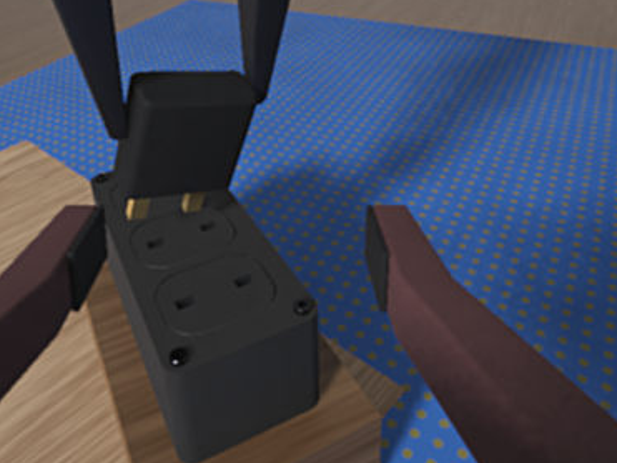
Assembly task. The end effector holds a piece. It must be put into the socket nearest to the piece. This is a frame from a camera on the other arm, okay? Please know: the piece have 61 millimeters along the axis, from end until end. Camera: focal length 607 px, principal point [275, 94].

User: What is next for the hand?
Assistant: Swing the piece's back end 16° to the left and 13° away from the viewer, pivoting on its tip. Shift the piece 6 mm to the right and 1 mm away from the viewer. Then slide it straight in.
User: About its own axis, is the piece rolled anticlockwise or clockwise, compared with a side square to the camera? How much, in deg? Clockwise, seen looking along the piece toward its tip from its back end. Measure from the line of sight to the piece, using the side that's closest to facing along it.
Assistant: 27° anticlockwise
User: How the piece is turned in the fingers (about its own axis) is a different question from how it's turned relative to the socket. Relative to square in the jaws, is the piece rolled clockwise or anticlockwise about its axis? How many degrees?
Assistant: 2° clockwise
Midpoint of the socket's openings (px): [183, 234]
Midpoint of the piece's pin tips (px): [163, 212]
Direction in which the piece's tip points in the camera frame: [-0.28, 0.80, 0.54]
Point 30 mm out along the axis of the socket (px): [174, 170]
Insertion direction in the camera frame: [0.04, 0.91, 0.42]
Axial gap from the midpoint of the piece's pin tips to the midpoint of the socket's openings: 13 mm
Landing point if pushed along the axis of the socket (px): [167, 239]
